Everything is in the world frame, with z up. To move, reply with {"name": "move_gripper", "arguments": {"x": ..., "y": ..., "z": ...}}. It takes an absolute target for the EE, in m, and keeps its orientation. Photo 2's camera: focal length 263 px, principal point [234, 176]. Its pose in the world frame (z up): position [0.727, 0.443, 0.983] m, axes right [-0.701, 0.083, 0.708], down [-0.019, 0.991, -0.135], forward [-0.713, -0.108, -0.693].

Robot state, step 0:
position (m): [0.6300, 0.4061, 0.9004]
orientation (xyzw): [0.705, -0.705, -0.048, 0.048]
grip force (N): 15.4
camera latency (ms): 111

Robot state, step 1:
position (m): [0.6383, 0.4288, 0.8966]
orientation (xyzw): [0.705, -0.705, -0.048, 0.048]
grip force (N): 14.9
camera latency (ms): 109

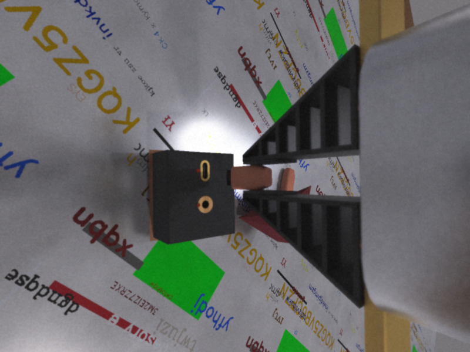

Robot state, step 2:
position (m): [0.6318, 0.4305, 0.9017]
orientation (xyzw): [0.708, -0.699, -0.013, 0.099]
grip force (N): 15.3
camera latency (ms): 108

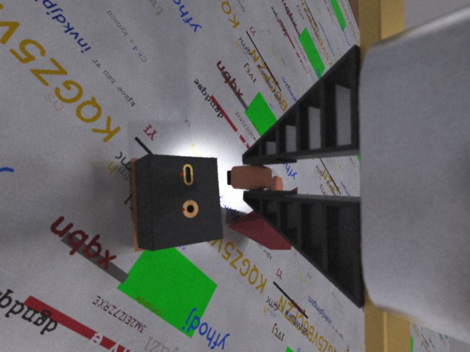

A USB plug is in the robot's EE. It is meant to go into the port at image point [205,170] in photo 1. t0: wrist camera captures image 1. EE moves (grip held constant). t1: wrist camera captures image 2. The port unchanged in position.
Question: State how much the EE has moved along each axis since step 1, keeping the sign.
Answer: [-0.0065, 0.0017, 0.0051]
